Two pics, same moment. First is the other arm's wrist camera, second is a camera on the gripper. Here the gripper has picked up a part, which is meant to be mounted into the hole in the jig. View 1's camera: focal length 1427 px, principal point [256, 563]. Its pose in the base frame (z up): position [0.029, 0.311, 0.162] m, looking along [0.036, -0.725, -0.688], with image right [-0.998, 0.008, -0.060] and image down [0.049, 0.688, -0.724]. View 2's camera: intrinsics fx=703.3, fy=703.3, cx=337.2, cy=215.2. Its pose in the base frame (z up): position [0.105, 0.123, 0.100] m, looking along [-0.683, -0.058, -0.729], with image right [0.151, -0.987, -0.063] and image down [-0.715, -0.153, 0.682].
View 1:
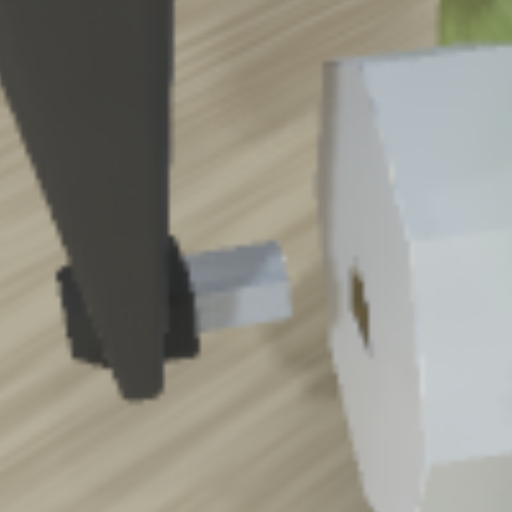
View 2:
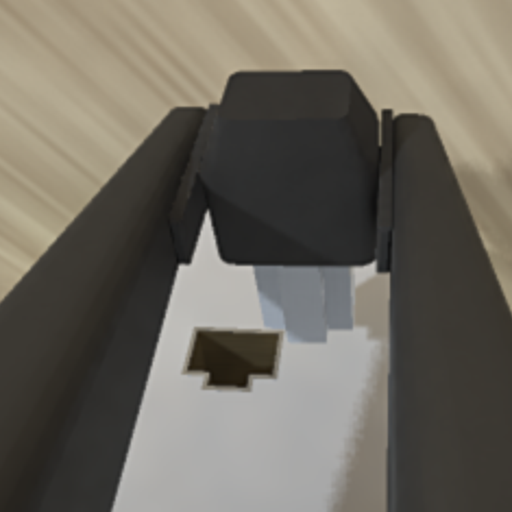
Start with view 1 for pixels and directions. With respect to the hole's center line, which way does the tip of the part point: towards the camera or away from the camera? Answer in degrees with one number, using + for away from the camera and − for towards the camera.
2
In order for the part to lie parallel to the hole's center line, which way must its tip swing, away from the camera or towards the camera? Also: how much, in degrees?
2° towards
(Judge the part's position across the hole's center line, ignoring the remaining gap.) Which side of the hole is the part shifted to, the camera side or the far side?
The far side, 9.7 mm.
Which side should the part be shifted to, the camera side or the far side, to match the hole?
The camera side, 9.7 mm.
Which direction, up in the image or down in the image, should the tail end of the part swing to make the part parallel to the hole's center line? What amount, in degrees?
1° up
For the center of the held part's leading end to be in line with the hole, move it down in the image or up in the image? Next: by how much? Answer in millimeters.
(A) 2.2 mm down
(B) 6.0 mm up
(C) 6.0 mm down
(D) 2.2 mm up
C
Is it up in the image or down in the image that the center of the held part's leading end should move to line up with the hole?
down
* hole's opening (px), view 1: [359, 308]
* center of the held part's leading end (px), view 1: [282, 279]
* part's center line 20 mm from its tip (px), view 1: [155, 300]
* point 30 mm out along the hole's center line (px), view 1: [162, 337]
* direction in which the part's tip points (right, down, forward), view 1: [0.98, -0.18, 0.11]
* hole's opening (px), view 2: [234, 352]
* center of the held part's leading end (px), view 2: [311, 310]
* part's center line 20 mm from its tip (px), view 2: [298, 199]
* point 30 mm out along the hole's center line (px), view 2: [206, 196]
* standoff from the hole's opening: 9.8 mm
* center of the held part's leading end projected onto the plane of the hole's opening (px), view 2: [313, 354]
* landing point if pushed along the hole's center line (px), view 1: [344, 270]
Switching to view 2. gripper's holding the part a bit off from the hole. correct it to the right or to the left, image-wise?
to the left
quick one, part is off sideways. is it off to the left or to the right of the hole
to the right
